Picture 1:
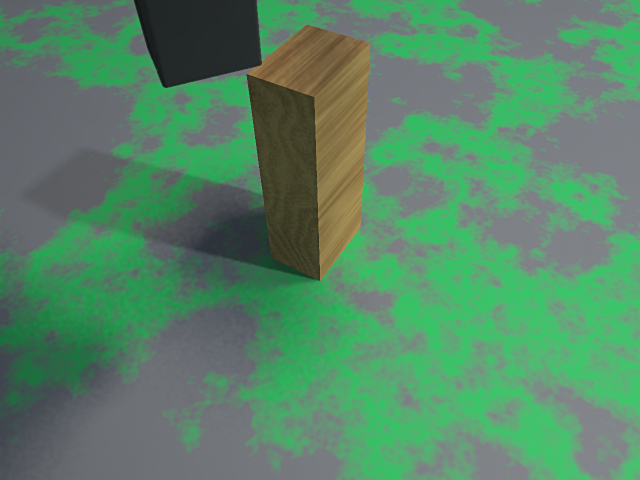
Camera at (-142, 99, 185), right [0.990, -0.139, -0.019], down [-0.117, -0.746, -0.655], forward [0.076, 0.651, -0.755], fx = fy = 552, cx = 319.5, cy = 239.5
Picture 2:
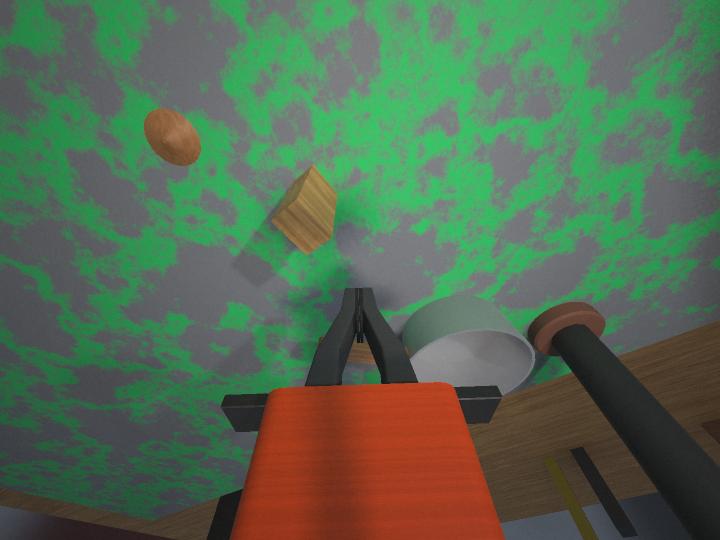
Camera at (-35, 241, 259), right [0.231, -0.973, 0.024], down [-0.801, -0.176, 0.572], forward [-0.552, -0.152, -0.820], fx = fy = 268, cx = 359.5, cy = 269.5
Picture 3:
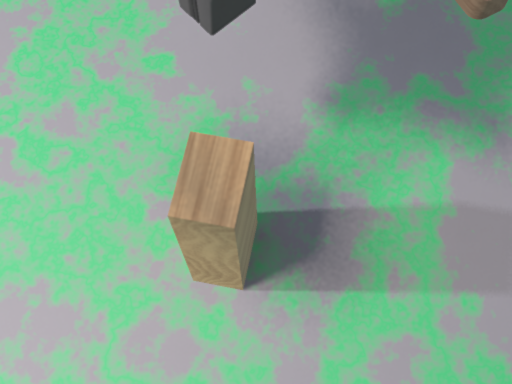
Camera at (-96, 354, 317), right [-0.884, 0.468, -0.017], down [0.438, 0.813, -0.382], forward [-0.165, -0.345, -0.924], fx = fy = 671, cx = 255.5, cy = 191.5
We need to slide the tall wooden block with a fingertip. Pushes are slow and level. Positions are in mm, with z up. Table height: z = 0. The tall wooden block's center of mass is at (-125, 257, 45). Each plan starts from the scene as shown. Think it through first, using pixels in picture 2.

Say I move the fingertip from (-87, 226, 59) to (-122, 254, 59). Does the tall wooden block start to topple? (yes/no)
Center of mass: (310, 204)
Path: (356, 173) to (311, 208)
The push is 59 mm up, and the edge of the base is 12 mm past the center of mass.
Tipping takes table friction over about 0.2, and most tables have more.
Answer: yes

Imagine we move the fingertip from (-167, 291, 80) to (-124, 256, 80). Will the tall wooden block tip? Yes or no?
Center of mass: (310, 204)
Path: (254, 262) to (305, 222)
The push is 80 mm up, and the edge of the base is 12 mm past the center of mass.
Tipping takes table friction over about 0.1, and most tables have more.
Answer: Yes
